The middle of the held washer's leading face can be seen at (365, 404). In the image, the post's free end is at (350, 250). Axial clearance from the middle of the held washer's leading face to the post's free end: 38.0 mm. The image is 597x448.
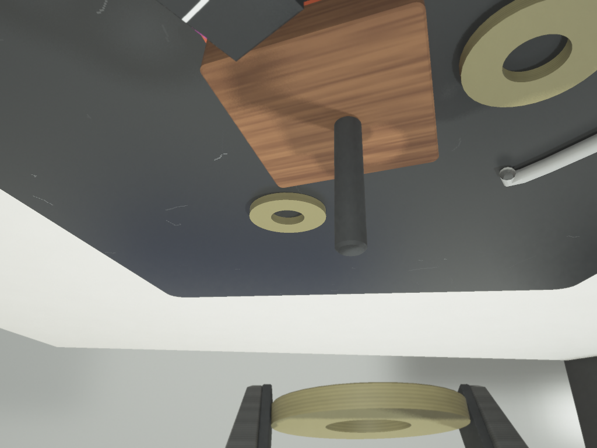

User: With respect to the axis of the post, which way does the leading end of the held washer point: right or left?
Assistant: Left

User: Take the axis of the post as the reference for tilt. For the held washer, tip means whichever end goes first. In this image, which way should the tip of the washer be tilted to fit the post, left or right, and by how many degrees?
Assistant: Right, 3 degrees

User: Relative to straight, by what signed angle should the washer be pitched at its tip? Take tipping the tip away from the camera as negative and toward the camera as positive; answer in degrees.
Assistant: +4°

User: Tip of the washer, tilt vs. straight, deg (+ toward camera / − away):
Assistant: -4°

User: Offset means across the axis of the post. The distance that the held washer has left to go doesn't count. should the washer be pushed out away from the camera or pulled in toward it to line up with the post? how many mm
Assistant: pulled in toward the camera, 2.0 mm

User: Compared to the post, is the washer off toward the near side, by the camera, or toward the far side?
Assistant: Toward the far side, 2.0 mm.

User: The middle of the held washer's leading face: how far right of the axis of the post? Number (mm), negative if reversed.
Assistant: 2.4

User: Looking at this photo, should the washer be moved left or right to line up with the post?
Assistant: It should be moved left.

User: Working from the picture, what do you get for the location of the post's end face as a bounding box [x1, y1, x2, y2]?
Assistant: [337, 244, 364, 256]

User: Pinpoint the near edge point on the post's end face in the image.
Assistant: (350, 244)

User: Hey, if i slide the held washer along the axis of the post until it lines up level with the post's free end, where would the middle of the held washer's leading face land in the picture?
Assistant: (360, 253)

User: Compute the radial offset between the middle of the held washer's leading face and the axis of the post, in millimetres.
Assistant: 3.2 mm
